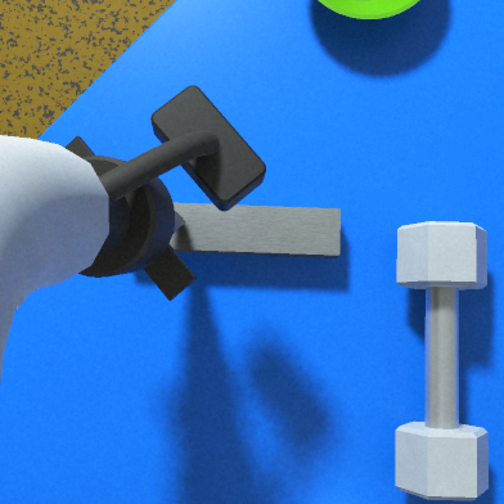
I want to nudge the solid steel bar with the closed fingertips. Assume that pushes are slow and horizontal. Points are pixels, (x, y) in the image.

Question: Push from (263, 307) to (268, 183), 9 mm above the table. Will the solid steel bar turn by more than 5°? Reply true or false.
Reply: true
